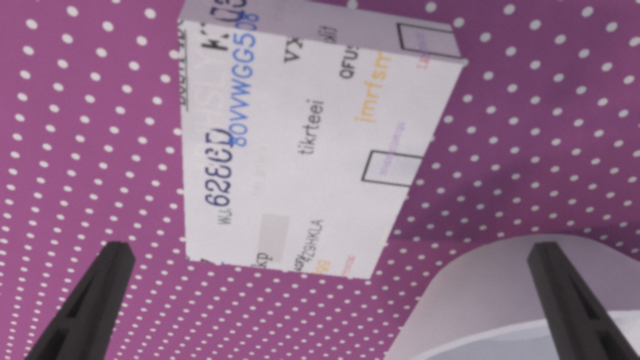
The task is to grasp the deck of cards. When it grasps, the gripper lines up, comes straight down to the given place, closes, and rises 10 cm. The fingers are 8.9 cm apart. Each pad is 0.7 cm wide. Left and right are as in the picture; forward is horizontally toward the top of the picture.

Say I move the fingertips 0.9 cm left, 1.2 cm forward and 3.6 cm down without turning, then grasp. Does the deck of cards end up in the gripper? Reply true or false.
true

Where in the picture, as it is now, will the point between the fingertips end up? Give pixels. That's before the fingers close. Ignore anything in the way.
(297, 108)

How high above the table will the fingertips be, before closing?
0.5 cm

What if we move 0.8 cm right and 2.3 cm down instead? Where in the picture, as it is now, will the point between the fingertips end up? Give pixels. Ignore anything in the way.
(359, 176)

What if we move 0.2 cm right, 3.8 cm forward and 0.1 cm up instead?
(346, 123)
